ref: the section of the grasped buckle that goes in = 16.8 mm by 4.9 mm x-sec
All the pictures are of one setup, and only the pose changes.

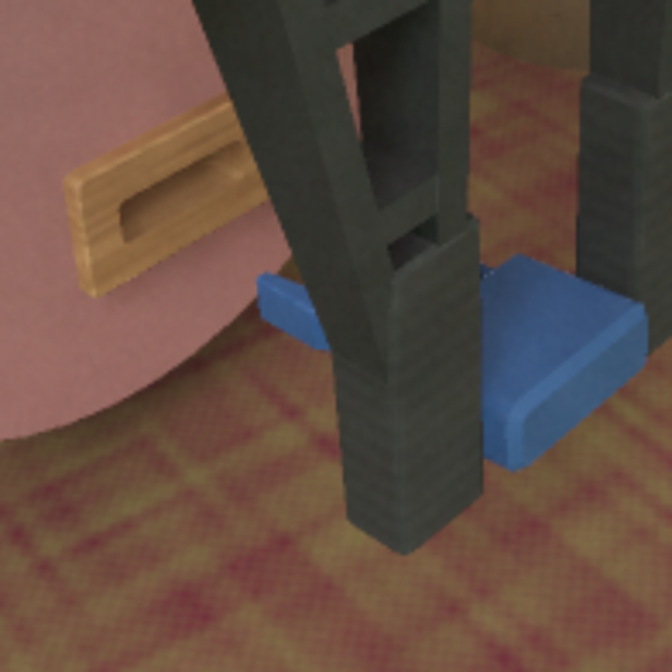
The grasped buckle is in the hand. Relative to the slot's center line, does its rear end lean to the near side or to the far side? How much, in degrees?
near side, 1 degree
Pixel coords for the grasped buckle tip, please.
(312, 264)

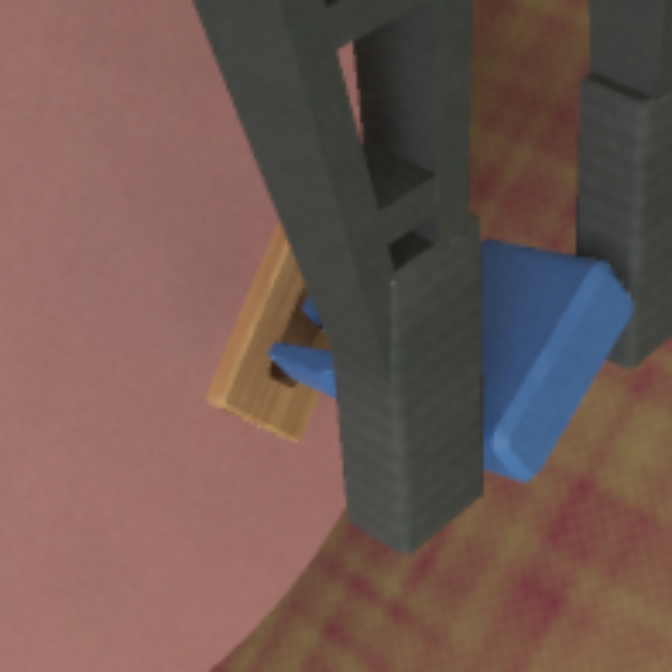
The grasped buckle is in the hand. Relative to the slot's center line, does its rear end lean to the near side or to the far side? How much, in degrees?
near side, 10 degrees
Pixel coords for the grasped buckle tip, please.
(319, 307)

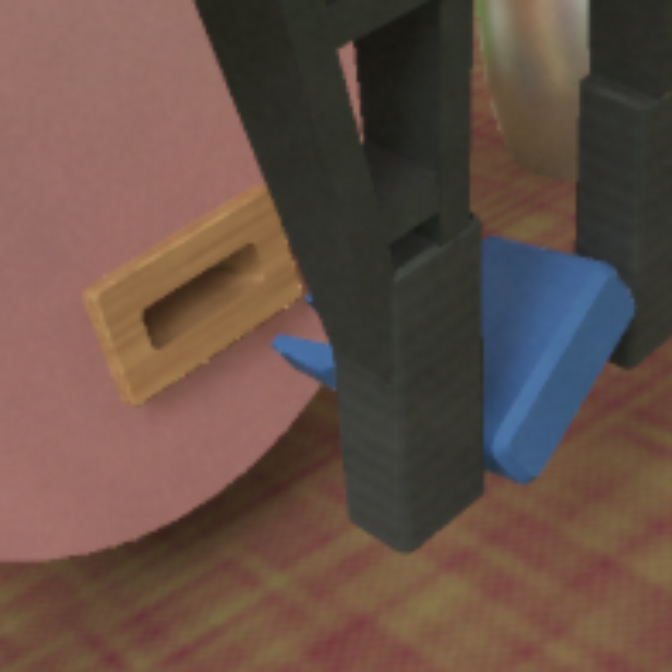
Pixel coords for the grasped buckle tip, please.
(323, 298)

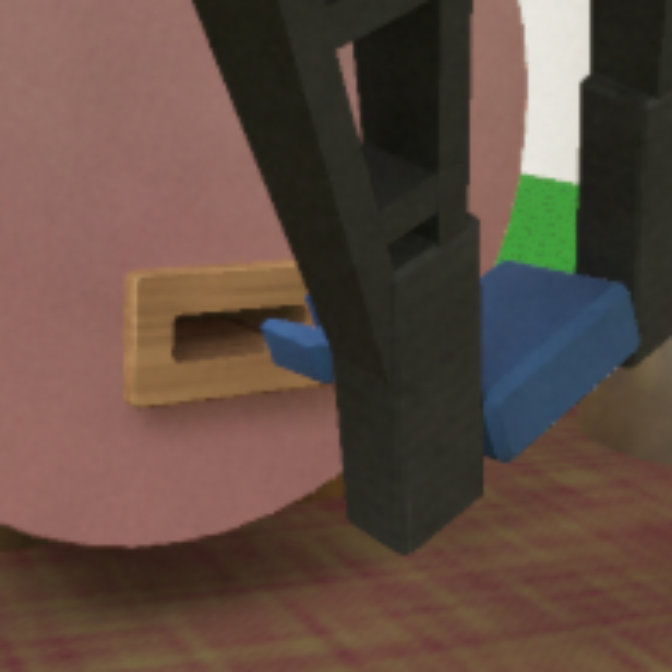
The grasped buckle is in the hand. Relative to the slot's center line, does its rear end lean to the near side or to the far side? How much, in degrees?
far side, 7 degrees
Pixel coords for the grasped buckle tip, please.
(319, 307)

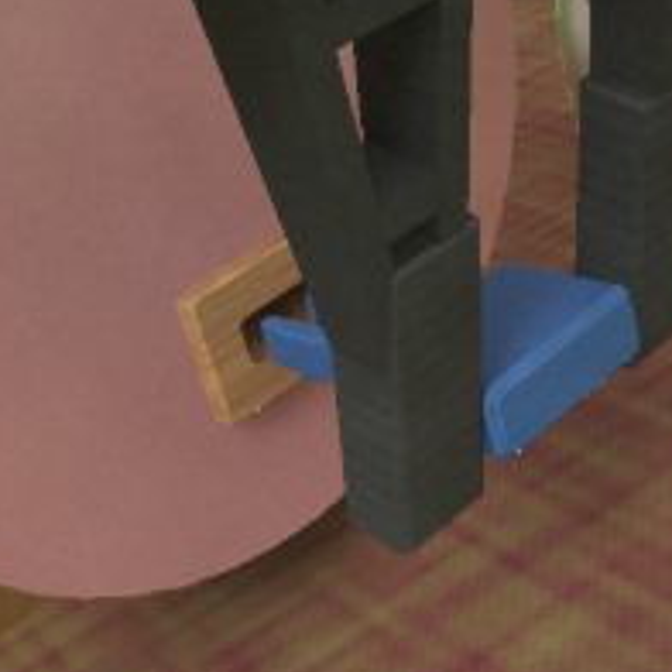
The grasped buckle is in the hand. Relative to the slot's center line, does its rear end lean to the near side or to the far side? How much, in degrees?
0 degrees
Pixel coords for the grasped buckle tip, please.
(319, 307)
